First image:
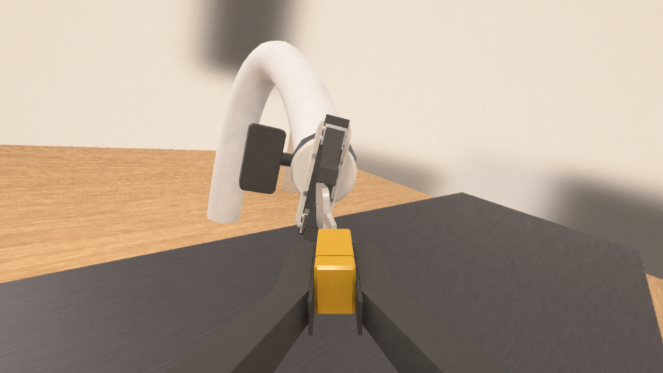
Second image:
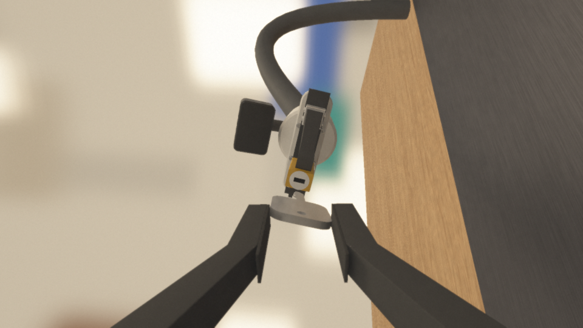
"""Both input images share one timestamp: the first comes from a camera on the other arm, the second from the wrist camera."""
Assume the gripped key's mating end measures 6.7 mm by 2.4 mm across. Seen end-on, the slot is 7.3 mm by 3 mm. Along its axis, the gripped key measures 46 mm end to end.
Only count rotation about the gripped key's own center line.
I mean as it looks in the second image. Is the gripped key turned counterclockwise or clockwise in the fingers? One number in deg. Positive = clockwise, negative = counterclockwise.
+14

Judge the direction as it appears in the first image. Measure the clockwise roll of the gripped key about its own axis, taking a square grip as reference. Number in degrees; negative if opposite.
-14

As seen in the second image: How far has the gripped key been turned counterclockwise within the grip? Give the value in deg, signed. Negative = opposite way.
-14

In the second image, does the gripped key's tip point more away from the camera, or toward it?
Away
